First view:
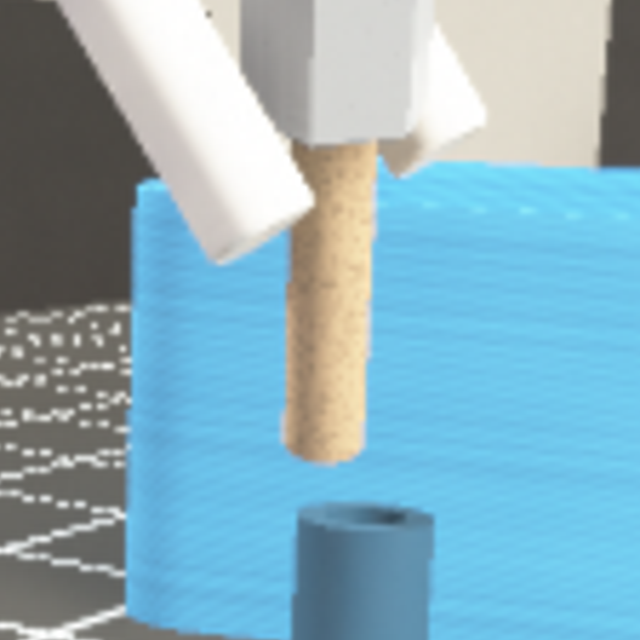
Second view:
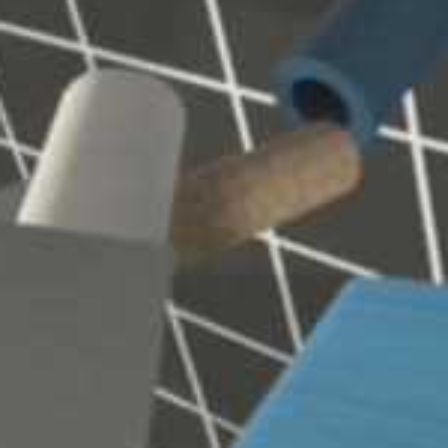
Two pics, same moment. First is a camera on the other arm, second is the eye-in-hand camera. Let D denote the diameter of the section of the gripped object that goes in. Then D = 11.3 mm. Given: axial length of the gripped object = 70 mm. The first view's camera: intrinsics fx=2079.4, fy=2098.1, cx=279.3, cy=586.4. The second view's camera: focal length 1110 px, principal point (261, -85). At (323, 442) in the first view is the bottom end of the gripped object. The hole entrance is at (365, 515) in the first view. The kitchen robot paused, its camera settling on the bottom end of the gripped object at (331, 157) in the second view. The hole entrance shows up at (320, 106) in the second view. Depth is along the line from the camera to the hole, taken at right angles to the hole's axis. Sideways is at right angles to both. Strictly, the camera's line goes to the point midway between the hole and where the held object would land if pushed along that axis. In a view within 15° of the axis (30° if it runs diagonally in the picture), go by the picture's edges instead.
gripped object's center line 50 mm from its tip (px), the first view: (335, 105)
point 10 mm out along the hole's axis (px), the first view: (369, 445)
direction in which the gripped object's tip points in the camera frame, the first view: [-0.02, 0.81, 0.58]
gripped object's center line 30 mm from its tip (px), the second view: (183, 221)
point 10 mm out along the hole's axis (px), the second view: (287, 144)
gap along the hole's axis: 9.3 mm
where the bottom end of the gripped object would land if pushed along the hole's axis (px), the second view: (362, 120)
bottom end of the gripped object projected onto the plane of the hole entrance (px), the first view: (320, 507)

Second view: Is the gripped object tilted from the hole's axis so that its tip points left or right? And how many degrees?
right, 19.5°

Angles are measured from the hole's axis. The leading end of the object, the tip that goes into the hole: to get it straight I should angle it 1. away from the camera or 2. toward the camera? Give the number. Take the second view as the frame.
2

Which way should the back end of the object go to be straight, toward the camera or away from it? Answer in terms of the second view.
Away from the camera, by 9.8°.

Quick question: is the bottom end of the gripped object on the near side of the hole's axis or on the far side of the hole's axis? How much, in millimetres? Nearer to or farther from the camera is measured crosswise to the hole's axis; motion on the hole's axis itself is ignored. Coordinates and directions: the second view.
near side, 4.3 mm

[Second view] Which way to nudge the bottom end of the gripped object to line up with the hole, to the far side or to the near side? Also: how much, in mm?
far side, 4.3 mm

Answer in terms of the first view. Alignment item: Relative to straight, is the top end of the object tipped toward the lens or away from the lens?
The top end is tipped 21.8° toward the lens.
